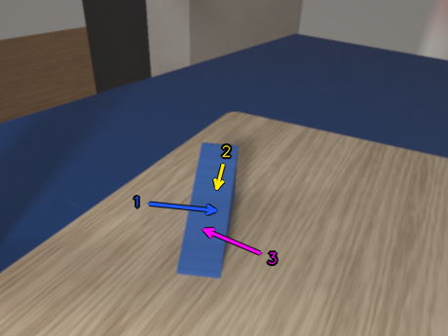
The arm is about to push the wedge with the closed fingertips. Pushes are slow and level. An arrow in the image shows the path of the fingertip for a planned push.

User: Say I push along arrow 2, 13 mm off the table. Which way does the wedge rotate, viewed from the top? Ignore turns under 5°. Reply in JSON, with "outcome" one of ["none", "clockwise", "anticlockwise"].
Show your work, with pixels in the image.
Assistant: The push goes from (222, 165) to (216, 188).
In the image, it goes mostly down.
The center of mass is at (212, 202).
The push's line passes through the center of mass.
Pushing down, through the center of mass, slides it with almost no turn.
Answer: {"outcome": "none"}
